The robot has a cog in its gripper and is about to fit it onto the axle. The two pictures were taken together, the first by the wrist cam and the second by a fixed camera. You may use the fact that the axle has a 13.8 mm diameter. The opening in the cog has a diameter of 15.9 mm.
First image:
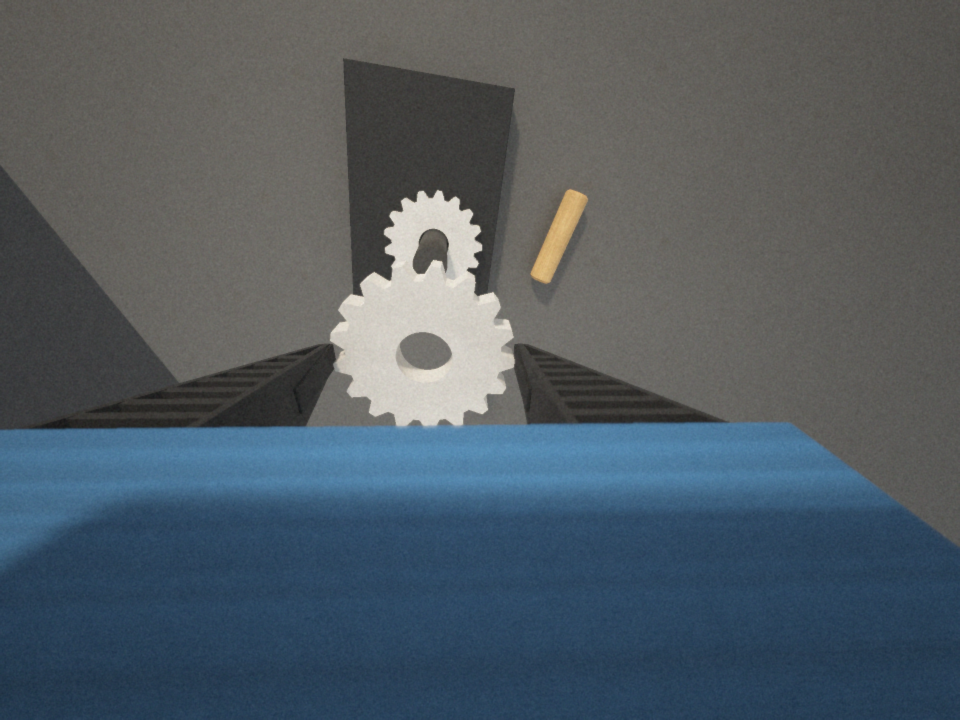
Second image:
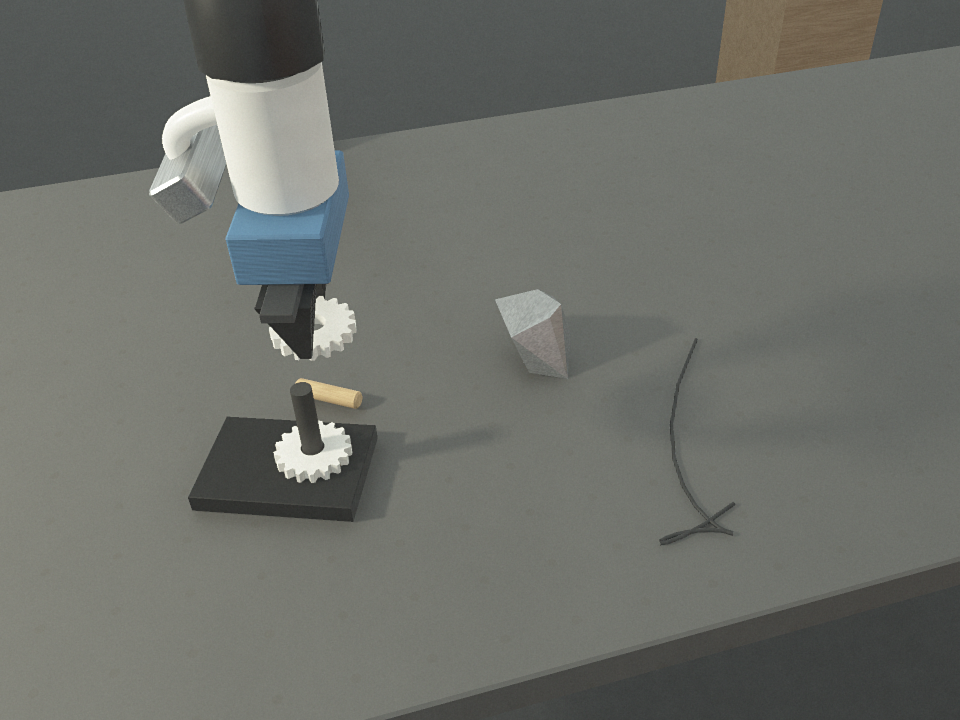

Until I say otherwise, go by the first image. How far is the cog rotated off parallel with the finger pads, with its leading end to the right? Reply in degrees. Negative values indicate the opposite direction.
0
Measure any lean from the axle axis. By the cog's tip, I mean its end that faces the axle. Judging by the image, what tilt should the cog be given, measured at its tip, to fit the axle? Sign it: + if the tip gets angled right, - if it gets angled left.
-3°
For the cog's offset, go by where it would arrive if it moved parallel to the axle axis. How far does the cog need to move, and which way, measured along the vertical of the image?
15.0 mm toward the top
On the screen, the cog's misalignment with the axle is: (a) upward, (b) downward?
(b) downward
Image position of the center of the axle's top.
(430, 264)
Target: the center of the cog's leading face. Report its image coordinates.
(426, 346)
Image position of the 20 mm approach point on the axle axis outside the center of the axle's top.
(427, 277)
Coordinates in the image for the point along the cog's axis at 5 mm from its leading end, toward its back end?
(425, 354)
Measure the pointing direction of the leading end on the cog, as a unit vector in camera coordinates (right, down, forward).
[-0.04, -0.47, 0.88]
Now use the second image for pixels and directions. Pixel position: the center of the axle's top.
(300, 389)
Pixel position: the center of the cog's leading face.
(314, 332)
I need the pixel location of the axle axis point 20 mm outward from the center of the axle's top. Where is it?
(295, 364)
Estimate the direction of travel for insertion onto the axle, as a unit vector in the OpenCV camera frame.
[0.03, 0.77, 0.63]
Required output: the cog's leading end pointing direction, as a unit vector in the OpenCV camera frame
[0.03, 0.74, 0.67]
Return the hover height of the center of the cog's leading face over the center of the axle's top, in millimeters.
44.8 mm
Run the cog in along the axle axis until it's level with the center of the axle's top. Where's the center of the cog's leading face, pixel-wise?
(324, 388)
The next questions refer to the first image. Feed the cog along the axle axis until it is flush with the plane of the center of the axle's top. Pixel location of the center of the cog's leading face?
(431, 301)
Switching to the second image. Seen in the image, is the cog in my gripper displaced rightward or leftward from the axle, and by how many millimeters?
Rightward, 14.4 mm
